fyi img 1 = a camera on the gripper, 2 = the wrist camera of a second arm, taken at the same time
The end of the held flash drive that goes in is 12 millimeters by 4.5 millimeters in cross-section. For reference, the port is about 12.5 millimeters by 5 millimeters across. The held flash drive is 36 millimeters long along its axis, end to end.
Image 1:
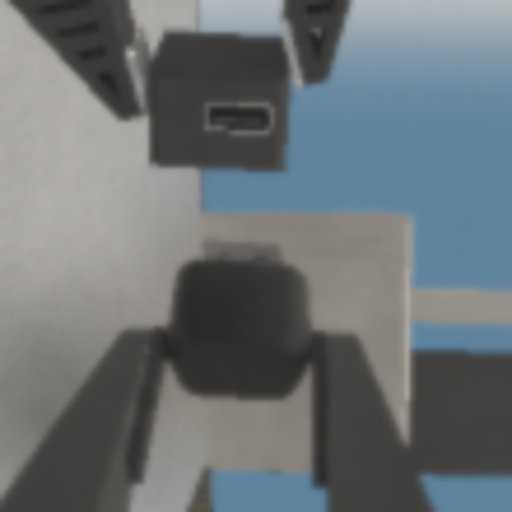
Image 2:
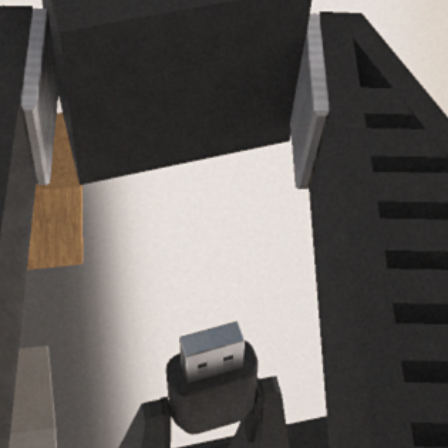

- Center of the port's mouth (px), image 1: (237, 117)
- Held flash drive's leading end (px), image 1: (242, 255)
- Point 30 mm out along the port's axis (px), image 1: (229, 170)
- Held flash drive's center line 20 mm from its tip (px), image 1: (240, 315)
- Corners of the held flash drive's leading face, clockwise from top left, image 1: (203, 239), (283, 244), (281, 271), (201, 266)
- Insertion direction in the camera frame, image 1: [0.02, -0.46, 0.89]
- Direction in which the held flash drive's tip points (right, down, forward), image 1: [-0.01, -0.45, 0.89]
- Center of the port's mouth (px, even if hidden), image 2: (196, 112)
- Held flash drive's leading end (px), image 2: (211, 338)
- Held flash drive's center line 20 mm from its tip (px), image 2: (212, 381)
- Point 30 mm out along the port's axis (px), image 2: (192, 230)
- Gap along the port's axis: 68 mm
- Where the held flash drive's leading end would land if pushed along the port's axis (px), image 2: (227, 112)
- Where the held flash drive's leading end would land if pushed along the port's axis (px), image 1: (258, 113)
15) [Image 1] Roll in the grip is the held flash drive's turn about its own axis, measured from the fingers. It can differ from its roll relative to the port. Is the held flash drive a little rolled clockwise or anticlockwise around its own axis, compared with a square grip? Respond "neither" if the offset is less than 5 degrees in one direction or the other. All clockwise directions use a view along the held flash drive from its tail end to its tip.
neither
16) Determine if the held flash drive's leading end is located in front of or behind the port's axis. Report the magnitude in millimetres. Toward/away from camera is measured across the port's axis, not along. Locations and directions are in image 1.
In front, 2 mm
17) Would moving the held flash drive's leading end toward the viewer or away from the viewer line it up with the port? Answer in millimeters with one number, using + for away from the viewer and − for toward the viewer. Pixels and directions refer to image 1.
2
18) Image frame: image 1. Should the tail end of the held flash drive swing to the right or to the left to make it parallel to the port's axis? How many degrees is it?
Left, 2 degrees
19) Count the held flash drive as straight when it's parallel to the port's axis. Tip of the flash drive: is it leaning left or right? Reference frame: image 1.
Left.
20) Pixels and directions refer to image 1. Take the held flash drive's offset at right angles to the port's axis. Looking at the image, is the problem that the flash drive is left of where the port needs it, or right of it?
It's right of it.
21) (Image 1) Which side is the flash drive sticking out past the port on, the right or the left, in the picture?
right
